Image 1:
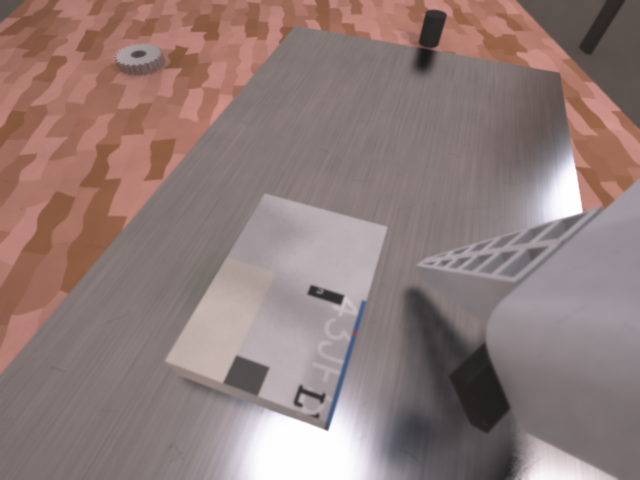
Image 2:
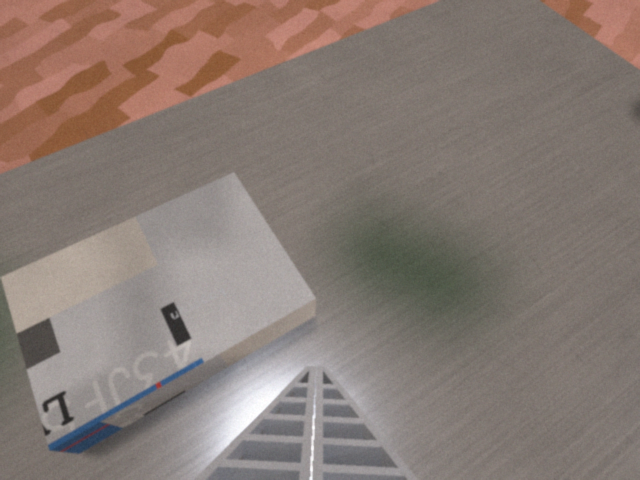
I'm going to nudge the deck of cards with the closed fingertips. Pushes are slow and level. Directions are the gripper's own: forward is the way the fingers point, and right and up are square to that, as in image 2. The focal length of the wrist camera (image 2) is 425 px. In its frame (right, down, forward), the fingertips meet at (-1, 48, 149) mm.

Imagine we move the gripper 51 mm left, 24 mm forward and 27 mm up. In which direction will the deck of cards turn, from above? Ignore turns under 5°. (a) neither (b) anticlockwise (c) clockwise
b

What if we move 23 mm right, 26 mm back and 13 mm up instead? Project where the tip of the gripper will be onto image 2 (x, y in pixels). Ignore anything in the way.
(397, 387)

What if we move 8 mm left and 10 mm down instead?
(292, 400)
